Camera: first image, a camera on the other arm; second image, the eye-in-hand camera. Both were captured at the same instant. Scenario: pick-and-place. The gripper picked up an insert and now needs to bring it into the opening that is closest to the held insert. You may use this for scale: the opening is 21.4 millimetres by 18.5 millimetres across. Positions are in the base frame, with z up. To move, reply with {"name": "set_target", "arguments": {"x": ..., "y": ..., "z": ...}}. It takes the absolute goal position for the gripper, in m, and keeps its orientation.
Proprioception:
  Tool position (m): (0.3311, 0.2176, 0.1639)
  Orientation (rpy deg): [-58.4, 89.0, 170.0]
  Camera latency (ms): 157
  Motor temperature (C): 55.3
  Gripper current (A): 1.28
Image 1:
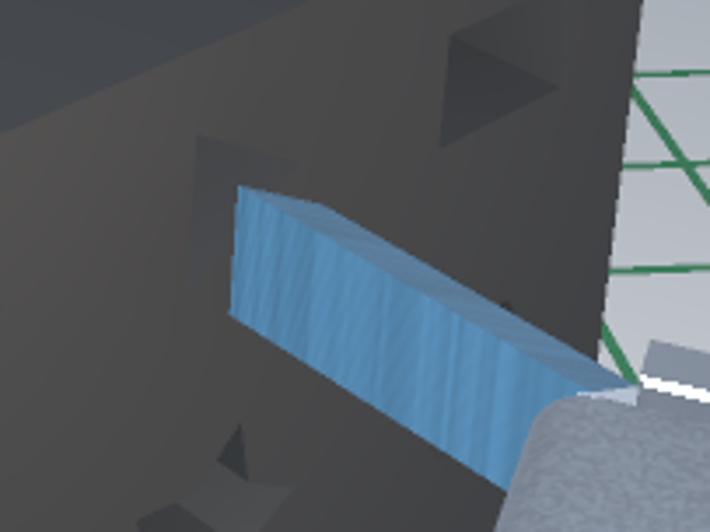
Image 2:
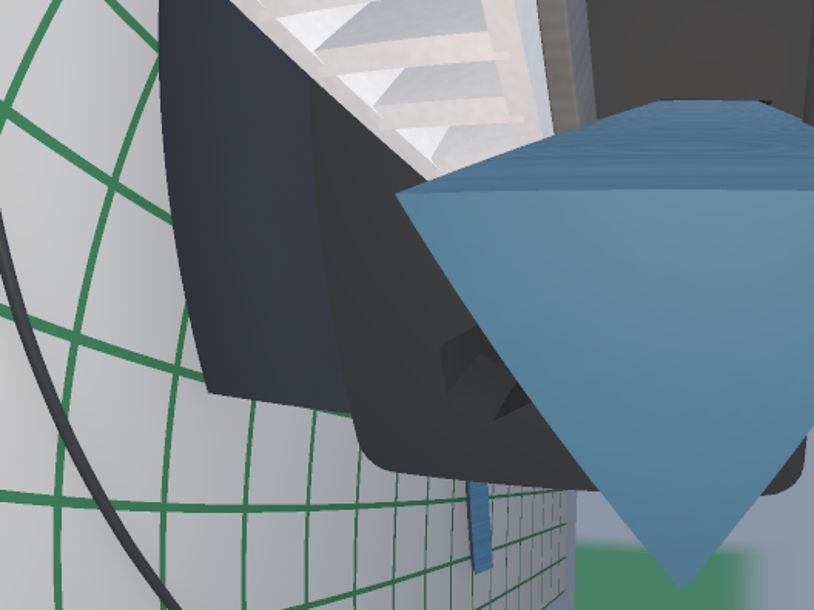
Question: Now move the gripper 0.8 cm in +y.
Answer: {"name": "set_target", "arguments": {"x": 0.3311, "y": 0.2256, "z": 0.1639}}

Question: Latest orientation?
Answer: [-58.4, 89.0, 170.0]
